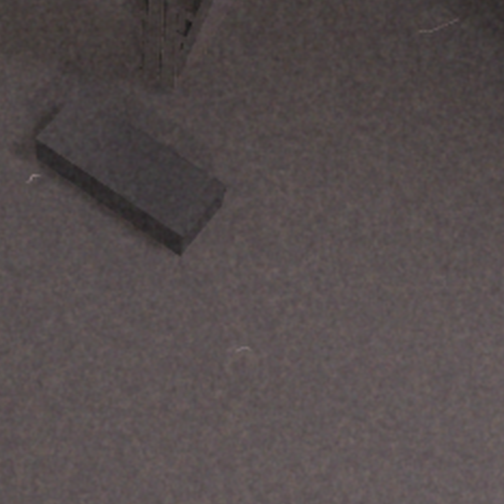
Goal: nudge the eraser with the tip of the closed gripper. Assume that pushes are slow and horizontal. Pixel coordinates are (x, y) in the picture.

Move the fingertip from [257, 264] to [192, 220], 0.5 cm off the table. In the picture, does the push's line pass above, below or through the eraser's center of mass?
Through it

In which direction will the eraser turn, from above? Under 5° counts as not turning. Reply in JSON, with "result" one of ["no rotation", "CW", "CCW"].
{"result": "no rotation"}
